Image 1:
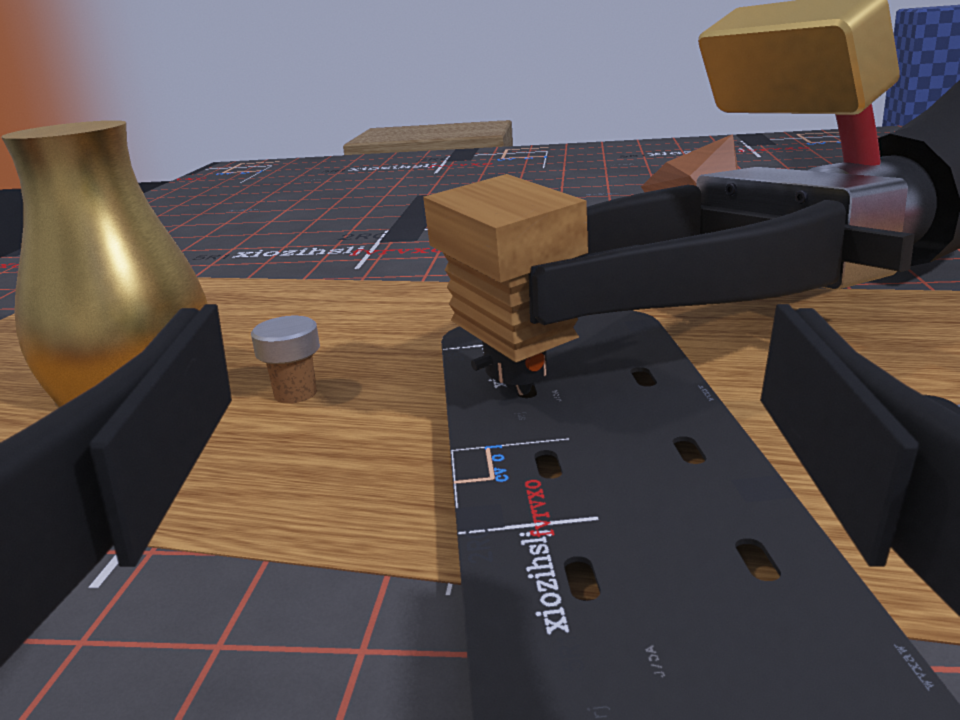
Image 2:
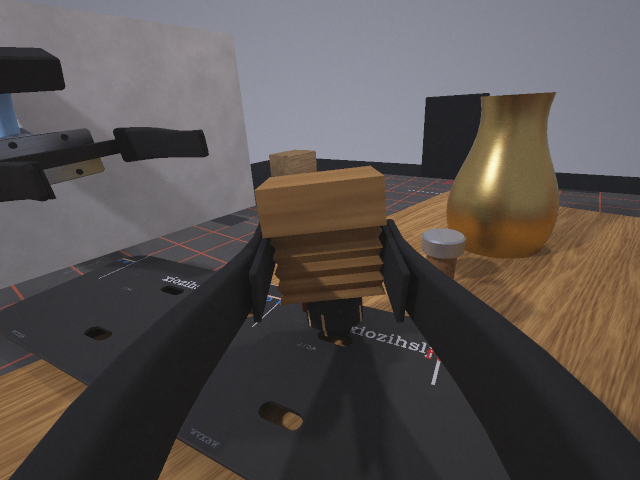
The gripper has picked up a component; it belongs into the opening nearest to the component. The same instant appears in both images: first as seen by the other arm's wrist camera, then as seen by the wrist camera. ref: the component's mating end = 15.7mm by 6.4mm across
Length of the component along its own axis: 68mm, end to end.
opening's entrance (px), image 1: [525, 388]
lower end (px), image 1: [517, 387]
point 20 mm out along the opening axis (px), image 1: [522, 335]
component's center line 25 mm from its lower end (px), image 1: [512, 323]
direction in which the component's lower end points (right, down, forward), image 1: [0.09, 0.87, 0.48]
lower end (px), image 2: [337, 332]
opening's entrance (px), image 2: [334, 337]
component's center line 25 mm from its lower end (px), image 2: [331, 281]
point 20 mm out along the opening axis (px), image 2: [332, 298]
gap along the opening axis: 0.06 cm
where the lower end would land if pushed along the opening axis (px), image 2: [337, 333]
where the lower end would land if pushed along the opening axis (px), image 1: [517, 389]

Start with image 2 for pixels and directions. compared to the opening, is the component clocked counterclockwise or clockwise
counterclockwise

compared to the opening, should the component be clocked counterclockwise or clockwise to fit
clockwise

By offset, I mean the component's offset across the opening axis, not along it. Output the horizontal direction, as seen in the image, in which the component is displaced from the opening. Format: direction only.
right

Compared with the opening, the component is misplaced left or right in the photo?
Right

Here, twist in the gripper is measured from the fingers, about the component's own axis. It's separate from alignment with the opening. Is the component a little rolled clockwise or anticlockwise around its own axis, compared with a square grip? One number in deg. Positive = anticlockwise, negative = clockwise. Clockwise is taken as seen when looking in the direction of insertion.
-0.4

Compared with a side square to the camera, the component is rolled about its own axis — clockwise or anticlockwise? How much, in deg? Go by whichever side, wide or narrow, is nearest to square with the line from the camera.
1.4 deg clockwise

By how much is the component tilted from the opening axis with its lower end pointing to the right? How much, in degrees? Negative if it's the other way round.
3.5

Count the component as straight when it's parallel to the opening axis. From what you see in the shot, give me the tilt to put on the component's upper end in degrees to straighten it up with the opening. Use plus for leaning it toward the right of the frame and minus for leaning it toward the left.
3.5°

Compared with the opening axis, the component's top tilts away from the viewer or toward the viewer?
away

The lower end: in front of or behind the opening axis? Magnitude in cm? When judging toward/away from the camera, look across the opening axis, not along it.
0.27 cm behind

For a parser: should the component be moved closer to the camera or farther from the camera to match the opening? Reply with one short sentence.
It should be moved closer to the camera.
